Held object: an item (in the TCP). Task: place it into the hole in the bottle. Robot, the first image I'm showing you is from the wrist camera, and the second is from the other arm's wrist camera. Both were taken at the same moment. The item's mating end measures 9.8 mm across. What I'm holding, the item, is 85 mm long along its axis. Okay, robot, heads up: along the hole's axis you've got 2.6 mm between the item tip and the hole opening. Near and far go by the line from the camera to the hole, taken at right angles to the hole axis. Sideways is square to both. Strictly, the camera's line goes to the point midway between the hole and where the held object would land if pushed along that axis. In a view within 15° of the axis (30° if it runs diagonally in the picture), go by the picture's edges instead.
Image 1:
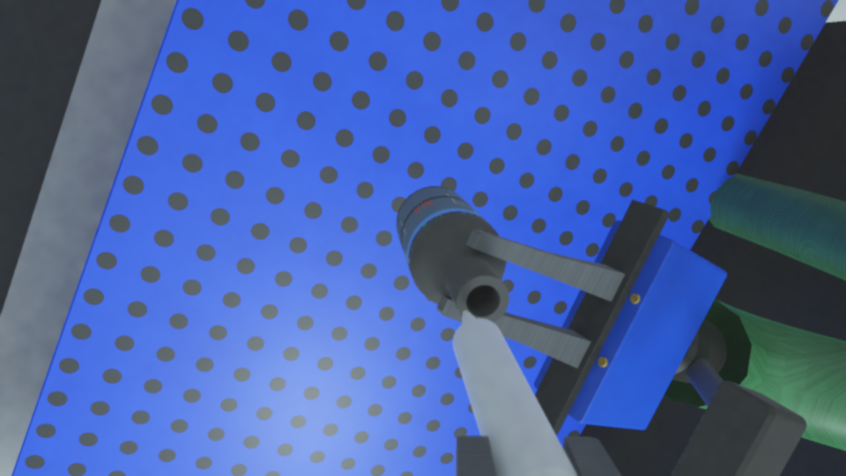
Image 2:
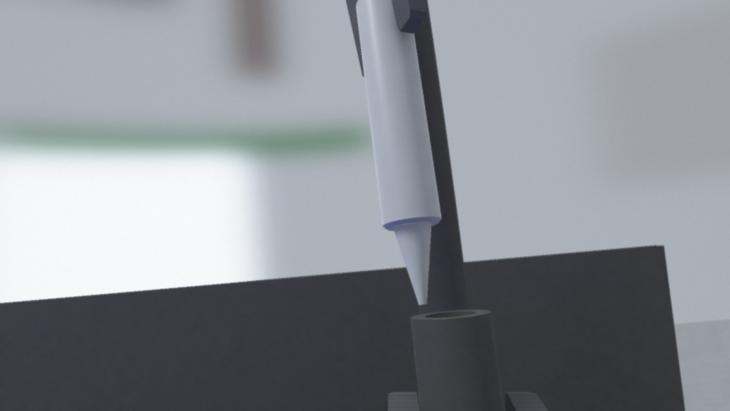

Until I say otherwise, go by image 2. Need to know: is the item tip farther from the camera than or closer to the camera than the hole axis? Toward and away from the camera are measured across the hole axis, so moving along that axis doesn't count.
farther
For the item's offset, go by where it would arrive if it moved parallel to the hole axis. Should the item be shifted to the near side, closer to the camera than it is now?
Yes
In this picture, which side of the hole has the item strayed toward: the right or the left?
It has strayed toward the left.
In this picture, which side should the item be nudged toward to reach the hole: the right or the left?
It should be nudged toward the right.
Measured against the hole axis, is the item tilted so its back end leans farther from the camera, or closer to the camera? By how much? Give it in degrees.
farther, 2°
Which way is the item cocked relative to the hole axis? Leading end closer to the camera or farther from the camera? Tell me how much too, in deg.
closer, 2°
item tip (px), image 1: [465, 312]
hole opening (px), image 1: [483, 301]
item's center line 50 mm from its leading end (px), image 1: [500, 396]
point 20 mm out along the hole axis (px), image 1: [499, 326]
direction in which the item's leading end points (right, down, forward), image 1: [-0.10, -0.28, 0.96]
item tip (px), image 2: [422, 304]
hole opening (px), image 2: [450, 314]
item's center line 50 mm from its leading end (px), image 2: [397, 116]
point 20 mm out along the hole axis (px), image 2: [439, 230]
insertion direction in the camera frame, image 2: [0.09, 0.98, -0.16]
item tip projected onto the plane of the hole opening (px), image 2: [424, 314]
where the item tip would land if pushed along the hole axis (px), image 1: [463, 309]
